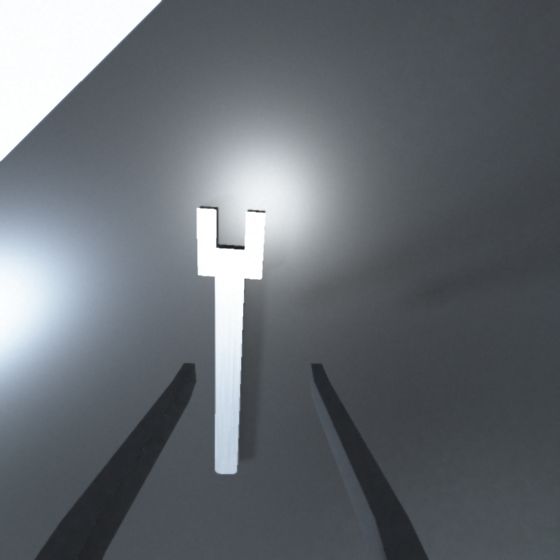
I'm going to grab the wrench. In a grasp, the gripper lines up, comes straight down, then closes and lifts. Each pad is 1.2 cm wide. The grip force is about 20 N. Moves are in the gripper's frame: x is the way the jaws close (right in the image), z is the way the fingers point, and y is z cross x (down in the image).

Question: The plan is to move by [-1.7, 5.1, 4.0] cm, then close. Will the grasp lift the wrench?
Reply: Yes

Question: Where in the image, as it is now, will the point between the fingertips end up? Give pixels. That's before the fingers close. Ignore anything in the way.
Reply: [234, 395]

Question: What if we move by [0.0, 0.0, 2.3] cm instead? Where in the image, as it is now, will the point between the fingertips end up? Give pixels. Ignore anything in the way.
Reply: [255, 349]
